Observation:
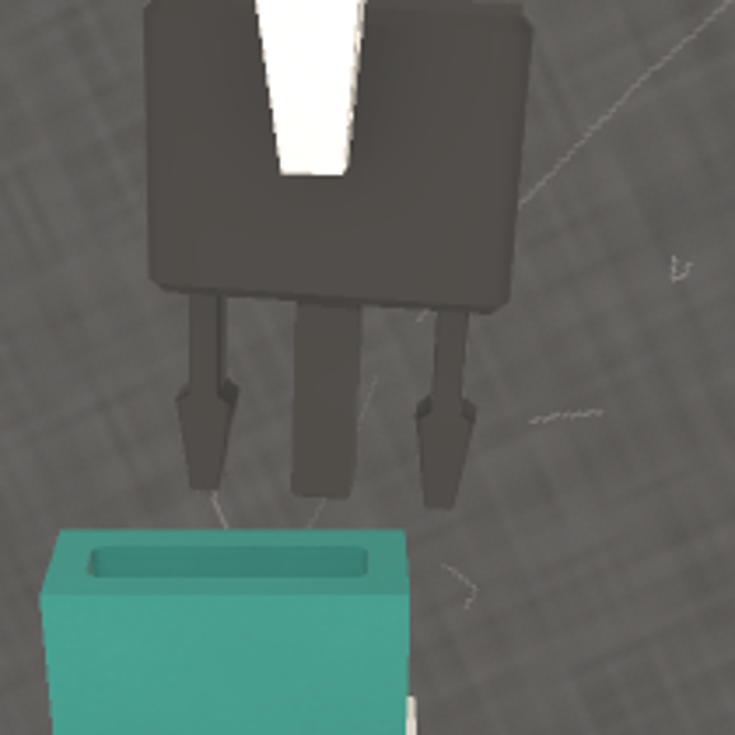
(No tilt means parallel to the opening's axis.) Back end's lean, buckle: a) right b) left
a

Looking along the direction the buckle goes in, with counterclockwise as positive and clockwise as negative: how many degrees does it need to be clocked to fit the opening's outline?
7°

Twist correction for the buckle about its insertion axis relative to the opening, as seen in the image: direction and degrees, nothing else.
counterclockwise 7°

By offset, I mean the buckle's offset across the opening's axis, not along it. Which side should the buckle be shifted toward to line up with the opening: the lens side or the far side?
the far side

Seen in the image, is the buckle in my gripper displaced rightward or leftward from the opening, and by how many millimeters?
Rightward, 8.6 mm

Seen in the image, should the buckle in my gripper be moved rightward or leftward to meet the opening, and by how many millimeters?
Leftward, 8.6 mm

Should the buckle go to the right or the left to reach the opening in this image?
The left
